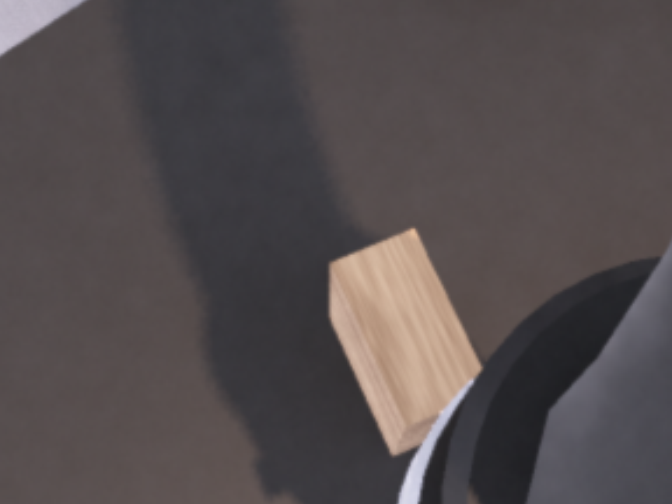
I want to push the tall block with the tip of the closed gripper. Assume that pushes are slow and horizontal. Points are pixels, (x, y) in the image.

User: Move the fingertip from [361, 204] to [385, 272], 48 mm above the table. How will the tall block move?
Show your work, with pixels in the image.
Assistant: In the image, it goes mostly down.
The center of mass is at [402, 350]. Projected to the push's height, it's at [406, 336].
The push's line passes through the center of mass.
Pushing down, through the center of mass, slides it with almost no turn.
Answer: It slides along with almost no turn.
